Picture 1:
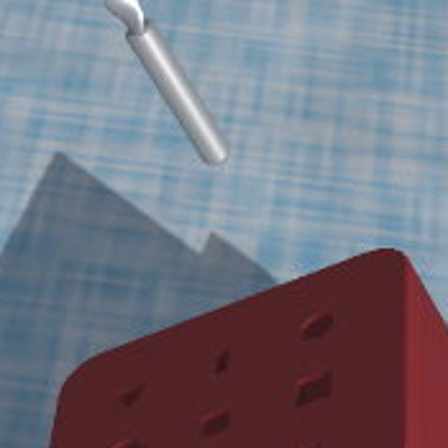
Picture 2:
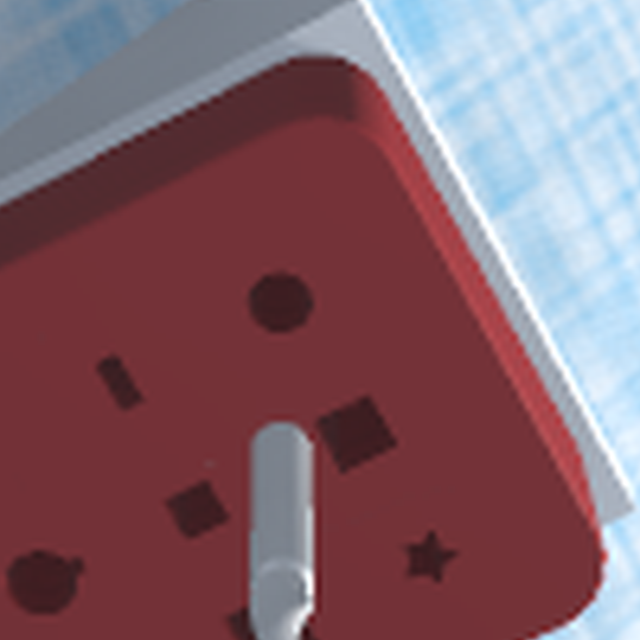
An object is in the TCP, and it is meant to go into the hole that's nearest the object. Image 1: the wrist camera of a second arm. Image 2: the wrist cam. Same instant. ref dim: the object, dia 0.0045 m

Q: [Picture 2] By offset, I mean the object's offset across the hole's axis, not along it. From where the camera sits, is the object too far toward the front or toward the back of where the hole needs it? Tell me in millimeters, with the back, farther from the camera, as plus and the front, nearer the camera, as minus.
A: -1.4 mm
